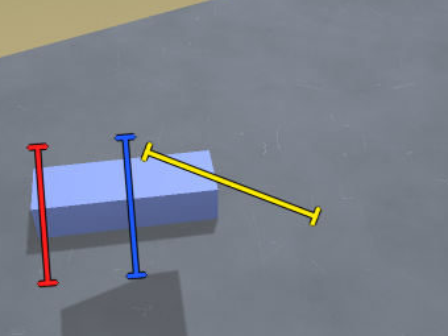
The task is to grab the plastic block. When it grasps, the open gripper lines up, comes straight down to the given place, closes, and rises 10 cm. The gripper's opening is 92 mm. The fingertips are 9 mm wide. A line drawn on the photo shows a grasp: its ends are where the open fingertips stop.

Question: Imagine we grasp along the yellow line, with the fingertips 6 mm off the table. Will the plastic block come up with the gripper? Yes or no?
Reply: No
